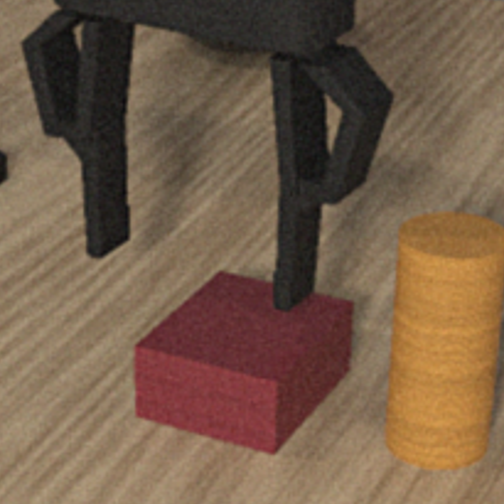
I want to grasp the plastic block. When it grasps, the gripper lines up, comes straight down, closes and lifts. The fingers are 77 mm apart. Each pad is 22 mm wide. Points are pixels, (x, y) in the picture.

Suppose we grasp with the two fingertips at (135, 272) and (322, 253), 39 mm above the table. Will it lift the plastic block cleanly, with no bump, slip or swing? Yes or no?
No
